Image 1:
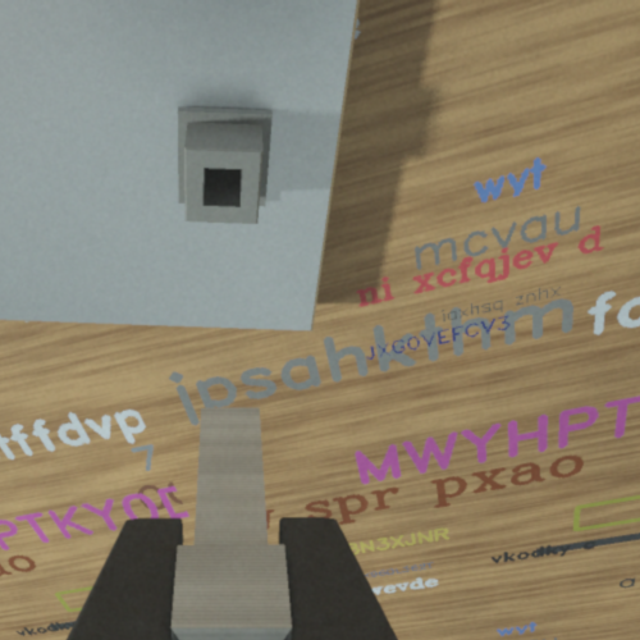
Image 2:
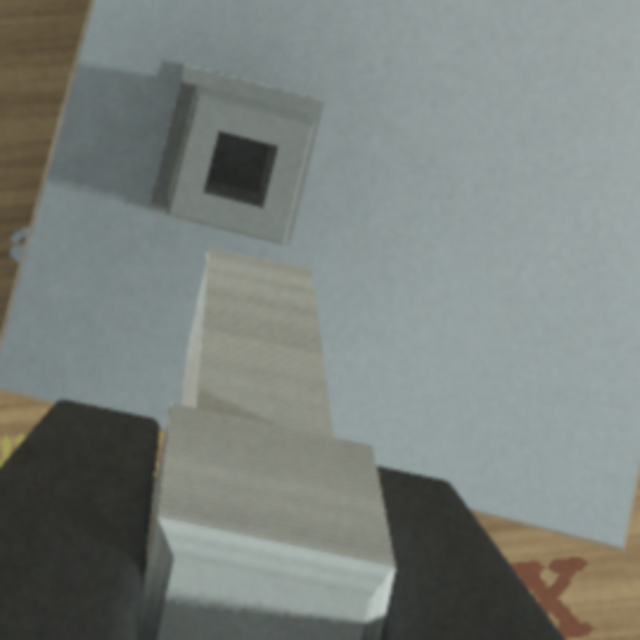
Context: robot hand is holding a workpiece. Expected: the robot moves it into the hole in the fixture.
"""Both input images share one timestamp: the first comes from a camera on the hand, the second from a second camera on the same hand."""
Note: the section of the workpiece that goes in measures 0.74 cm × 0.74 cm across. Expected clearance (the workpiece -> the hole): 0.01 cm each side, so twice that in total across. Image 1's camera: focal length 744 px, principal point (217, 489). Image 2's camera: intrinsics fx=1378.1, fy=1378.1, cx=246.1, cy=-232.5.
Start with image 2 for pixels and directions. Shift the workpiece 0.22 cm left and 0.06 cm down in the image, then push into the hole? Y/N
No. That move goes the wrong way. Tilt the workpiece's back end 2 degrees right and 8 degrees up in the image, pivoting on its tip. Roll it 3 degrees clockwise, as seen from its back end. Shift the workpiece 0.22 cm right and 0.06 cm down in the image. Then guide it straight in.
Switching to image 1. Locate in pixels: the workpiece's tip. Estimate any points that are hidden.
(230, 430)
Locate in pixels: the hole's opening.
(222, 187)
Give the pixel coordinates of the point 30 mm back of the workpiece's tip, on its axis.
(231, 596)
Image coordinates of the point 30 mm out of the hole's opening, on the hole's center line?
(219, 266)
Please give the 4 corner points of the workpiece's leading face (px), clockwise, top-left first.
(204, 409), (255, 408), (255, 450), (205, 451)
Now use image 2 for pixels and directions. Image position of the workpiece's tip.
(249, 307)
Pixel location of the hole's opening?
(240, 169)
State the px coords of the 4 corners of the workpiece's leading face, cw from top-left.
(213, 252), (304, 271), (285, 362), (194, 343)
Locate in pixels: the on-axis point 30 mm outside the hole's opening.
(252, 213)
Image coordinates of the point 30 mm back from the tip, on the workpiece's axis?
(250, 546)
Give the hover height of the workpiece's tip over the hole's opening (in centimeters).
7.12 cm
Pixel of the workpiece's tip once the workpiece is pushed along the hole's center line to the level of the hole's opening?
(223, 164)
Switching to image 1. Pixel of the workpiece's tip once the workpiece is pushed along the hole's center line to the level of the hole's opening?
(233, 188)
